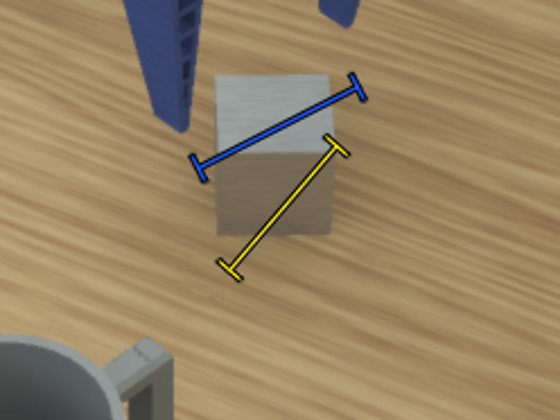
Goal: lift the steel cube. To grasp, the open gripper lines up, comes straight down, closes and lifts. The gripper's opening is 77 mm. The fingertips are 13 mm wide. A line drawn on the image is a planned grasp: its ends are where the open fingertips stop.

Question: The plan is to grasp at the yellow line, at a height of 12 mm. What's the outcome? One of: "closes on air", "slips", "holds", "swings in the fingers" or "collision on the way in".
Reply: collision on the way in
